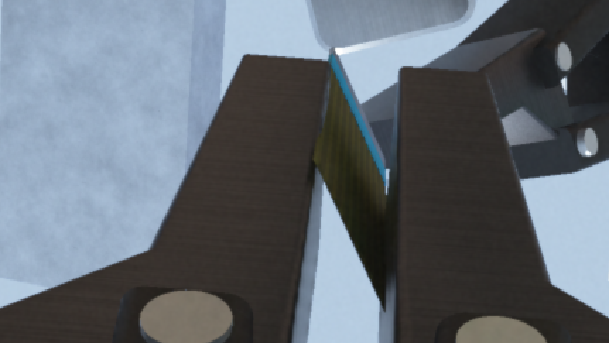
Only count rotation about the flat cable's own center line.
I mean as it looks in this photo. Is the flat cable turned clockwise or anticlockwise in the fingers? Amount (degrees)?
28° anticlockwise
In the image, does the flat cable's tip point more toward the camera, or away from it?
away
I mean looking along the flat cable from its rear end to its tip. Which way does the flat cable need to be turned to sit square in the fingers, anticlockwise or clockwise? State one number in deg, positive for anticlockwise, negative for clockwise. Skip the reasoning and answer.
-28
